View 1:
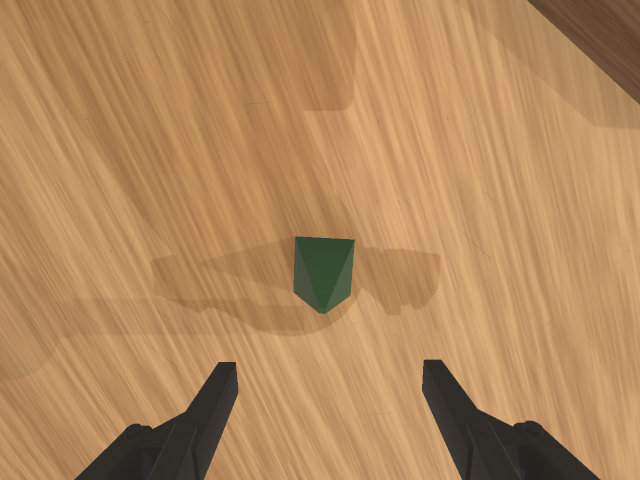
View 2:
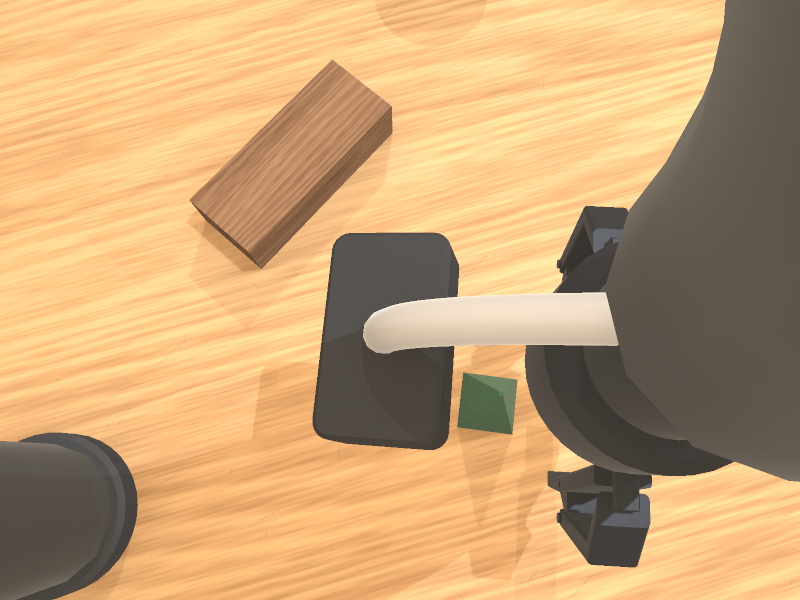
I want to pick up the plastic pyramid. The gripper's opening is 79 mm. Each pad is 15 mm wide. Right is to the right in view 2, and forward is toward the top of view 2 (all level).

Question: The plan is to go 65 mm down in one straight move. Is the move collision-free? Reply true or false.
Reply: false
